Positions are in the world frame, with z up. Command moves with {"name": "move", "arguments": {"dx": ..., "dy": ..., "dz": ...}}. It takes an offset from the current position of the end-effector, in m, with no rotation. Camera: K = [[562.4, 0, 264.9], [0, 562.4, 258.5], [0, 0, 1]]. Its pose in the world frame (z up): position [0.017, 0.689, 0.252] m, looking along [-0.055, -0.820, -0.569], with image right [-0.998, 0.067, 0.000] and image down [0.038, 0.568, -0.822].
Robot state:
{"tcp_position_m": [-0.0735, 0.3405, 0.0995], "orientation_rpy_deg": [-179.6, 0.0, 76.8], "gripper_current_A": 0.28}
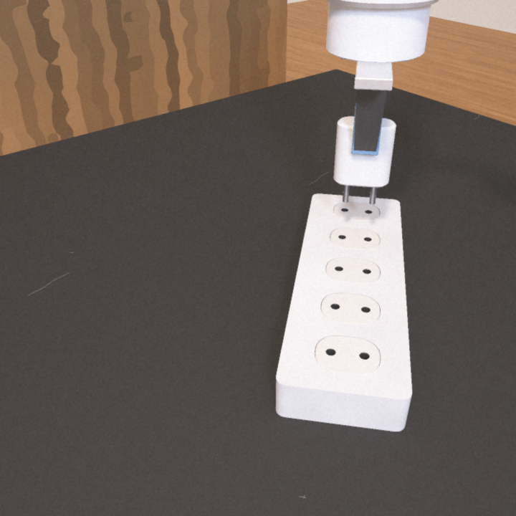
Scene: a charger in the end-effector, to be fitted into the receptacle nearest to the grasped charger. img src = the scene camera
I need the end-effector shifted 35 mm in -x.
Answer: {"name": "move", "arguments": {"dx": -0.0350, "dy": 0.0000, "dz": 0.0000}}
